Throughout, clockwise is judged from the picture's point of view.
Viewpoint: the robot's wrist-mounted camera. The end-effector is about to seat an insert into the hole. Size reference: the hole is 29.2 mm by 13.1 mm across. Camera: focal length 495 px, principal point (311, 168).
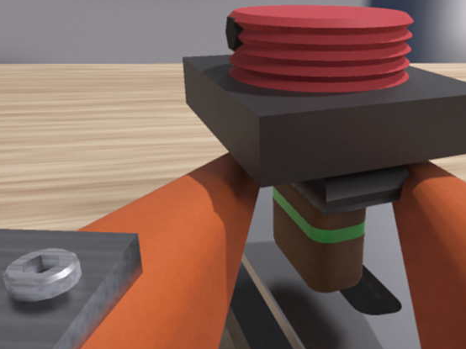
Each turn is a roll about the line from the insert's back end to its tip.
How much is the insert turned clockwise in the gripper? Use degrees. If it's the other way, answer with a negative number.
-27
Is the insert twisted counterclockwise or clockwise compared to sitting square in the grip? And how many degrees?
27° counterclockwise
